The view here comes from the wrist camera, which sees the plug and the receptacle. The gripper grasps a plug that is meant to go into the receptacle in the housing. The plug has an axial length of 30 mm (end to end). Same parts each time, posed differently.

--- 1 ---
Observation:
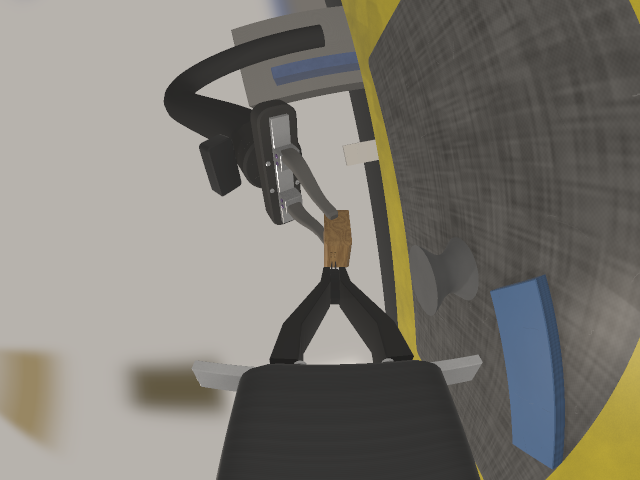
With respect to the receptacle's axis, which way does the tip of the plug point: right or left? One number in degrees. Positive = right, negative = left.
0
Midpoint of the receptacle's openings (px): (333, 254)

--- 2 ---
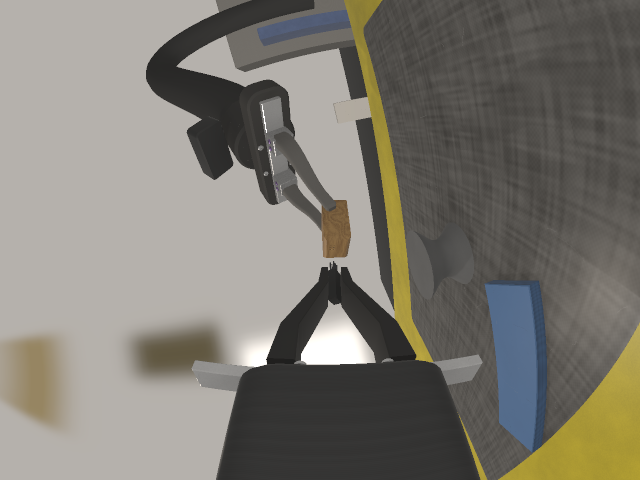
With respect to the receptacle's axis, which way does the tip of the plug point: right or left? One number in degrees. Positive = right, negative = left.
2
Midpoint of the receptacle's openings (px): (332, 247)

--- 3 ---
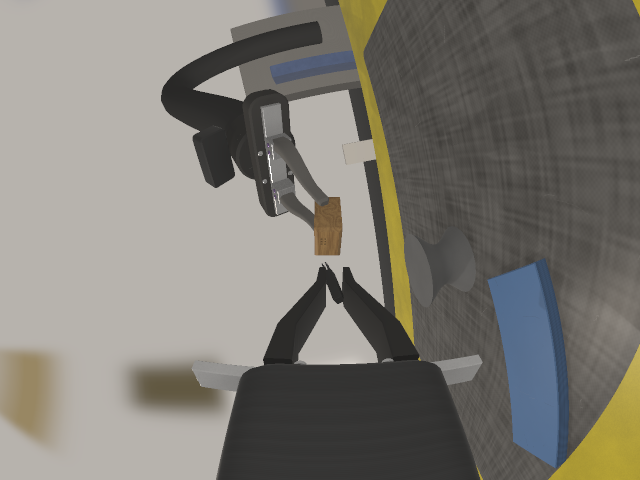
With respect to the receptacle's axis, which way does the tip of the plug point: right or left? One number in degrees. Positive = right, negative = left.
-18
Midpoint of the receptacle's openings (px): (323, 241)

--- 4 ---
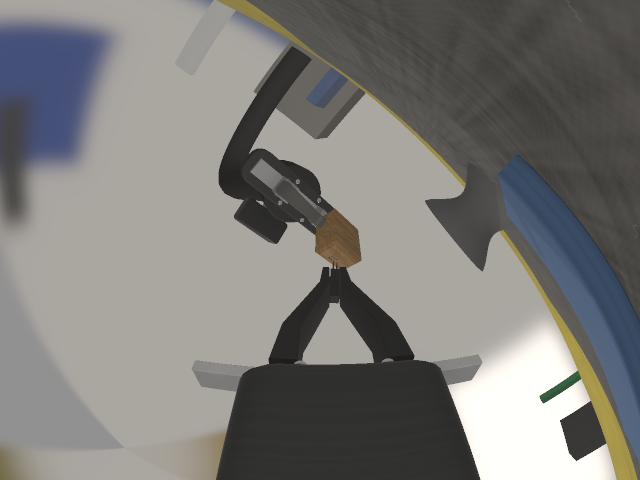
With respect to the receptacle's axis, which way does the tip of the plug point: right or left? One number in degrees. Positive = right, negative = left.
2
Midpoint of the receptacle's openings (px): (333, 258)

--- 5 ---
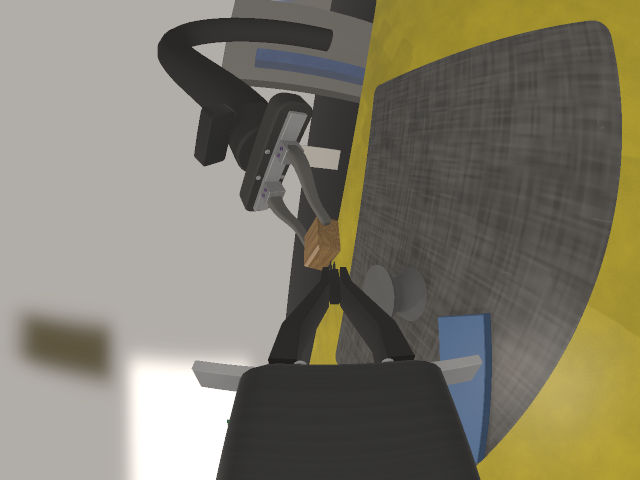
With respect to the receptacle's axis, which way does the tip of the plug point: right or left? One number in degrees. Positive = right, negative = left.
-2
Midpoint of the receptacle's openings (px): (319, 257)

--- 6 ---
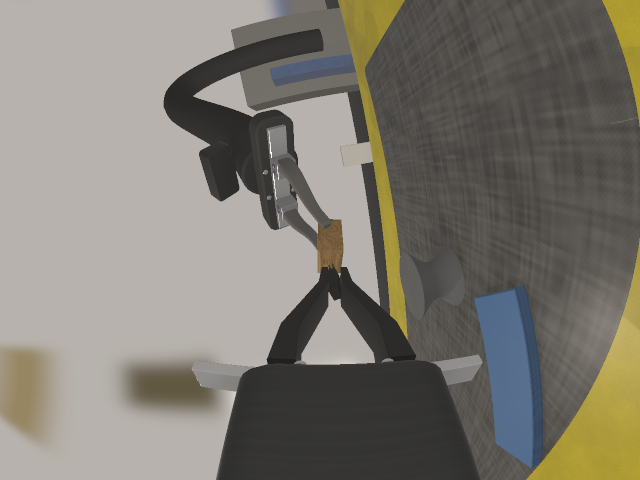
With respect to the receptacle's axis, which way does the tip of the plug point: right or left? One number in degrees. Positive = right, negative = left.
-3
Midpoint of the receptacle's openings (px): (325, 262)

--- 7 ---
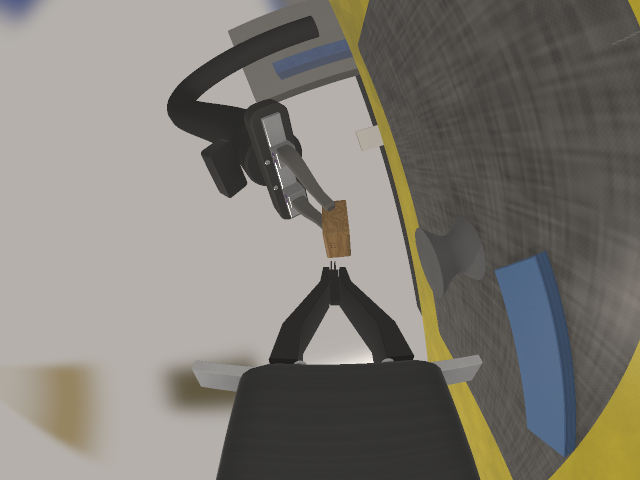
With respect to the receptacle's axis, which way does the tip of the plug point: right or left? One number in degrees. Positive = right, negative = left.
-1
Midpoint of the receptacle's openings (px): (333, 245)
